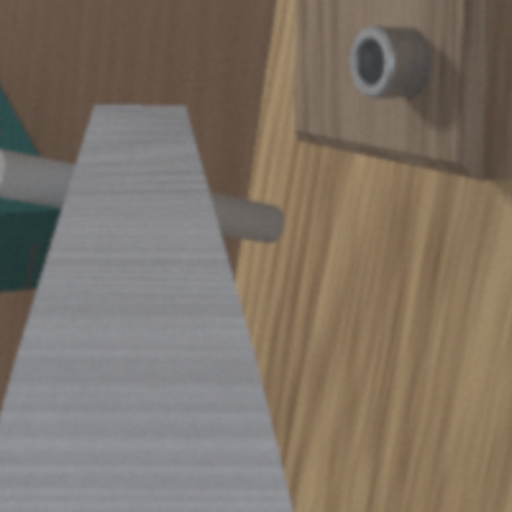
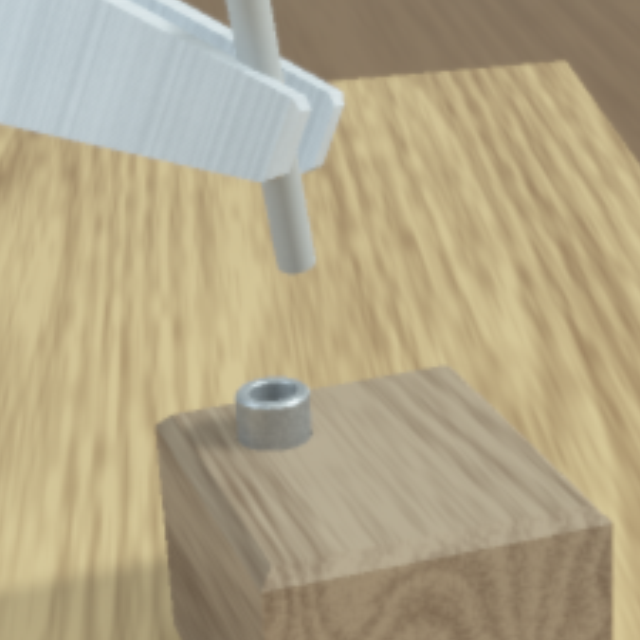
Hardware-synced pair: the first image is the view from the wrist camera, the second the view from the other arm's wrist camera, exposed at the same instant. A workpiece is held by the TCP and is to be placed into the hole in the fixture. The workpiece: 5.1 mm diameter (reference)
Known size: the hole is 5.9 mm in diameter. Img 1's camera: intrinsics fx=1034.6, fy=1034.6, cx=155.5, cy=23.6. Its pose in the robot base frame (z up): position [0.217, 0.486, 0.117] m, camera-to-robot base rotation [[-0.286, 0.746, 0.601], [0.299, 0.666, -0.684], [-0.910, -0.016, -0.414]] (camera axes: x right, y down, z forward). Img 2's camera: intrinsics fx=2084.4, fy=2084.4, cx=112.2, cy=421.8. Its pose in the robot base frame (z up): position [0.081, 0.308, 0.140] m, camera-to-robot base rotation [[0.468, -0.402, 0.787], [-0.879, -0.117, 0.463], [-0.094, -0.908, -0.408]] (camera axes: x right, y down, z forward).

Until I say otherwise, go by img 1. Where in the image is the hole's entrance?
(369, 62)

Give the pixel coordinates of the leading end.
(270, 224)

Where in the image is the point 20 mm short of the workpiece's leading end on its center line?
(149, 201)

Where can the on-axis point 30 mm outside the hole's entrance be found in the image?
(151, 61)

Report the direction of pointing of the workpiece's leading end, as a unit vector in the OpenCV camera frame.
[0.80, 0.24, 0.55]

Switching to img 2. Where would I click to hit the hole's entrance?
(271, 390)

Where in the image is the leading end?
(296, 262)

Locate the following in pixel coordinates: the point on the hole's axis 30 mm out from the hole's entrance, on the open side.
(255, 153)

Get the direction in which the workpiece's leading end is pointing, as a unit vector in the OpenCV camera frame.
[0.20, 0.75, 0.63]

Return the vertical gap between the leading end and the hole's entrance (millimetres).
7.5 mm

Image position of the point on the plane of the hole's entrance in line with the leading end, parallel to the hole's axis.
(299, 316)

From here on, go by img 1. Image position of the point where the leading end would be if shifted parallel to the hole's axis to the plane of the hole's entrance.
(319, 220)

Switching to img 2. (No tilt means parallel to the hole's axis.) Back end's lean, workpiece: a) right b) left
b

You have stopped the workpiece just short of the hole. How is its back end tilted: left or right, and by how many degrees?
Left, 6°

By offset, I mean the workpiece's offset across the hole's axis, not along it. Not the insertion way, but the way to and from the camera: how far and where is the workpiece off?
23.9 mm too far from the camera

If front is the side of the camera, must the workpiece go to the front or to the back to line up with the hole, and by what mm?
To the front, 23.9 mm.

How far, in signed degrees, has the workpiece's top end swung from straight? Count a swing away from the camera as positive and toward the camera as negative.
-16°

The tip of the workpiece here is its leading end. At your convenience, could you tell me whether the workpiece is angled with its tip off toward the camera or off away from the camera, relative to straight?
Away

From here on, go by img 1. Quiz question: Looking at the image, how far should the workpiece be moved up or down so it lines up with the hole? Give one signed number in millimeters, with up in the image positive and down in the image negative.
+20.2 mm

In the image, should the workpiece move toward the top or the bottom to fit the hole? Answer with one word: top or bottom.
top
